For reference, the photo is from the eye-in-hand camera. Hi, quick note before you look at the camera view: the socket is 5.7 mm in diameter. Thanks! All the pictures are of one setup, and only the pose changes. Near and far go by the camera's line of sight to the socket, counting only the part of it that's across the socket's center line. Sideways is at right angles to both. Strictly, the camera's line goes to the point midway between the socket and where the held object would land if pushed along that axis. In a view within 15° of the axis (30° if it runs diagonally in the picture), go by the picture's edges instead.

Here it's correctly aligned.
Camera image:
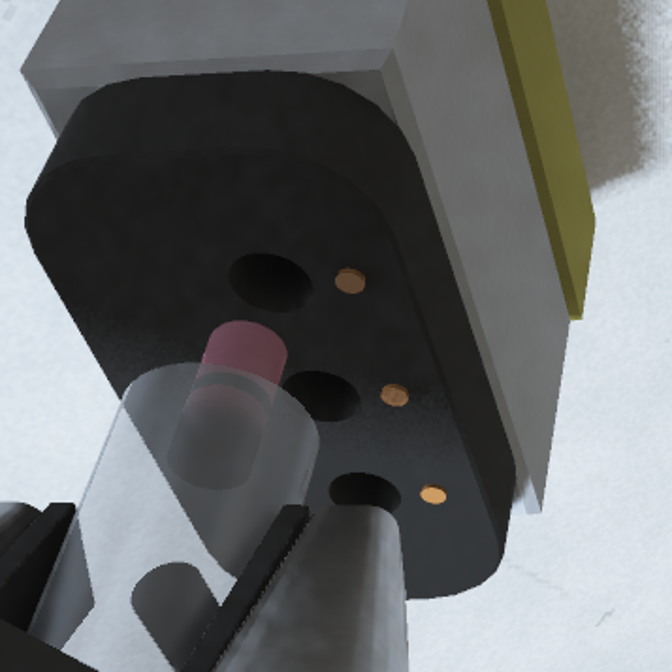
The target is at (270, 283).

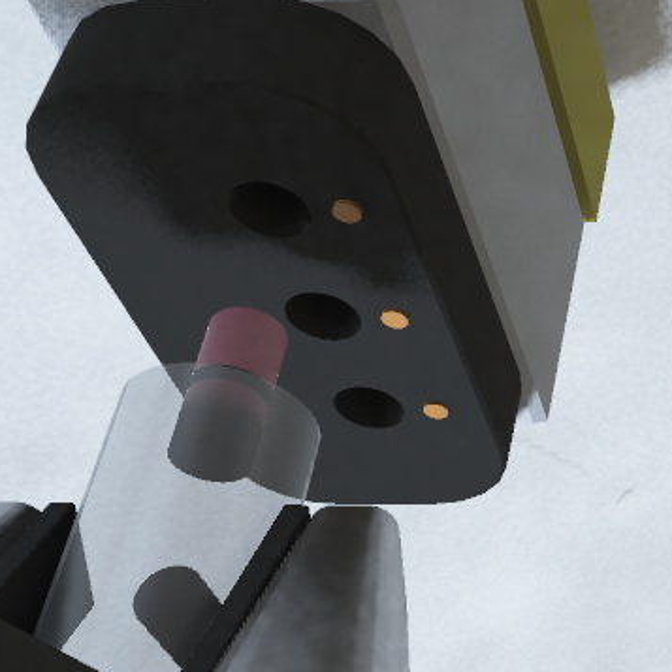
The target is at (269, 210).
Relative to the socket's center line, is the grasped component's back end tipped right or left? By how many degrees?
right, 1 deg
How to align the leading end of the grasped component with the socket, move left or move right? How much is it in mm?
left, 1 mm

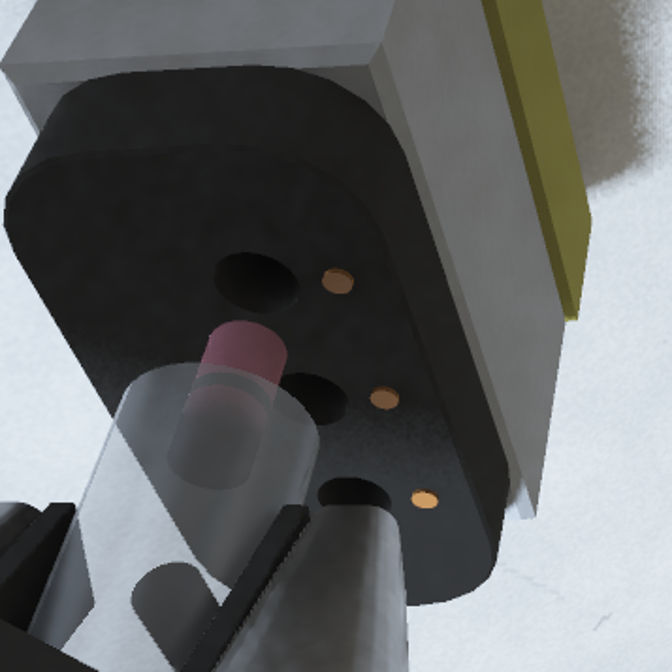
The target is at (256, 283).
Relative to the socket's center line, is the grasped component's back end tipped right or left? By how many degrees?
0 deg
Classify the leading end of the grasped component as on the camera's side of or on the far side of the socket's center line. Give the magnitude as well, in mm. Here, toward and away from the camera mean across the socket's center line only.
far side, 2 mm
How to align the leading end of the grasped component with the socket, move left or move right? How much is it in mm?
left, 1 mm
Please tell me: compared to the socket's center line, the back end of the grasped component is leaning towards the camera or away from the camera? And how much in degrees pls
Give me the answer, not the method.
0 deg

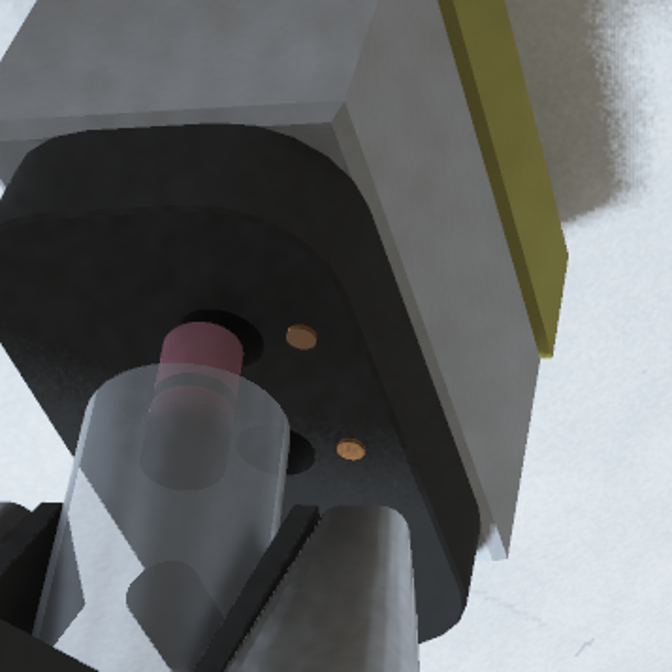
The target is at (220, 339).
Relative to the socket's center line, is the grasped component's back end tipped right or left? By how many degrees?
right, 7 deg
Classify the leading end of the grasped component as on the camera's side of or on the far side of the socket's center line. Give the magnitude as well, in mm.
camera's side, 1 mm
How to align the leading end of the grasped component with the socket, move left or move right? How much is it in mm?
right, 1 mm

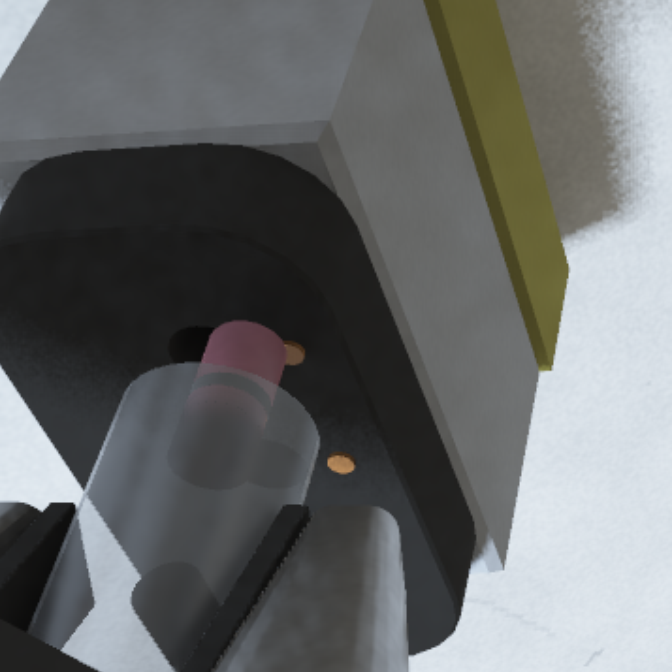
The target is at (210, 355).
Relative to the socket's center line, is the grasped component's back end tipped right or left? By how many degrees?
right, 1 deg
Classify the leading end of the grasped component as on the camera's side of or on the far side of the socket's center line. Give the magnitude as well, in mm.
camera's side, 5 mm
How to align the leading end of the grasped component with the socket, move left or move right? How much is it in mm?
left, 2 mm
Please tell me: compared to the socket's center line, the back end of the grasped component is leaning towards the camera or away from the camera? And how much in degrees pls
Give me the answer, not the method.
0 deg

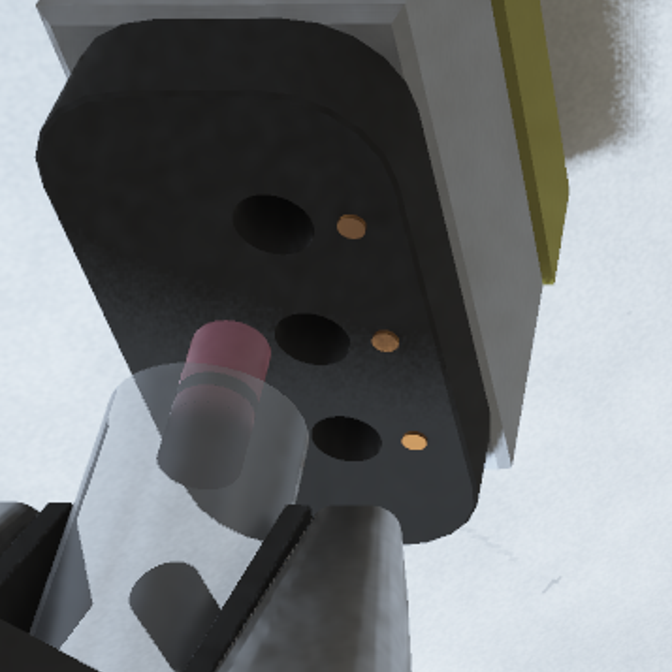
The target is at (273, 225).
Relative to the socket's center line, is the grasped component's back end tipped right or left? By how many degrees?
right, 3 deg
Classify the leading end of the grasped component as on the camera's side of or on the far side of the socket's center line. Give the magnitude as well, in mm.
0 mm
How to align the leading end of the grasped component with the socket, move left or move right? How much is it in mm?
0 mm

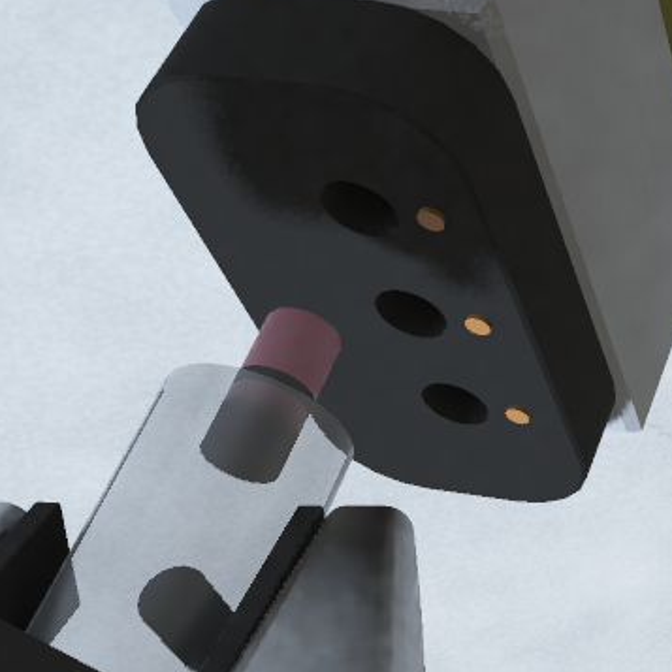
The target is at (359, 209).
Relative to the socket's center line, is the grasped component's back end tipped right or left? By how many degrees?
right, 1 deg
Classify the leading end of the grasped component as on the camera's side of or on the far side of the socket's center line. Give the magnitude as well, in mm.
camera's side, 2 mm
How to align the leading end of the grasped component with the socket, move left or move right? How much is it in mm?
left, 1 mm
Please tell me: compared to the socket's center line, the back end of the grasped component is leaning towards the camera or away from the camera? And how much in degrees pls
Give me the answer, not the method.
0 deg
